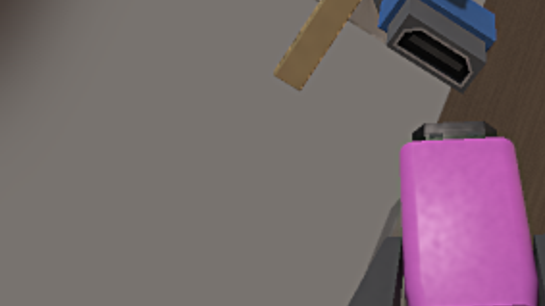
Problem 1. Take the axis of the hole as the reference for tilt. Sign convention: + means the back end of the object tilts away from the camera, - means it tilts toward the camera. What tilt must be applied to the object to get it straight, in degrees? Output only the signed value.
-5

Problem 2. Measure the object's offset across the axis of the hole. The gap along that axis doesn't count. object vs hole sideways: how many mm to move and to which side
3 mm, left

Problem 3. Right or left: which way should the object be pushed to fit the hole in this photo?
It should be pushed to the left.

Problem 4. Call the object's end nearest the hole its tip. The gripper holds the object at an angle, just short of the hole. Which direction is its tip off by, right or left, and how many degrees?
Left, 3 degrees

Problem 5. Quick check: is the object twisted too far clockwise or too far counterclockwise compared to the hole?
counterclockwise

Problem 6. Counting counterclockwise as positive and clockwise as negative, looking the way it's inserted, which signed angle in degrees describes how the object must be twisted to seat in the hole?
-36°

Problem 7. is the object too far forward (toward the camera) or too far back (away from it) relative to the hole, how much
too far back, 2 mm

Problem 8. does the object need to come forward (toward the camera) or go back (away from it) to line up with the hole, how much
forward, 2 mm

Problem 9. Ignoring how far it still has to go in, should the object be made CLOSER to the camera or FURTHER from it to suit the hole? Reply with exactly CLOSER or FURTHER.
CLOSER
